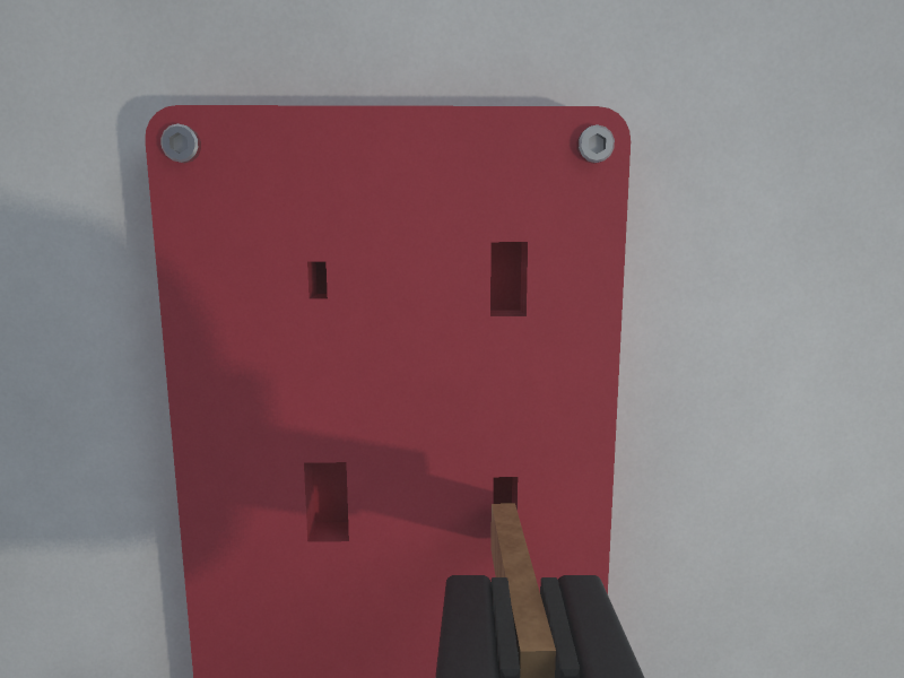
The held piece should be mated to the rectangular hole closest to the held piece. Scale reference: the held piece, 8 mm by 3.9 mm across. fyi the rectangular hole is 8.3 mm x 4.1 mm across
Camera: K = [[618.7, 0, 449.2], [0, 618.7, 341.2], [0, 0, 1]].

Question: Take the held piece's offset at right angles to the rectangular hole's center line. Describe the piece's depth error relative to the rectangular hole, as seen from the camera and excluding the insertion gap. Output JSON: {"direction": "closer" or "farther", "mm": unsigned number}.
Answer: {"direction": "farther", "mm": 3}

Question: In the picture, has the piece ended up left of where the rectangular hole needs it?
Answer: Yes
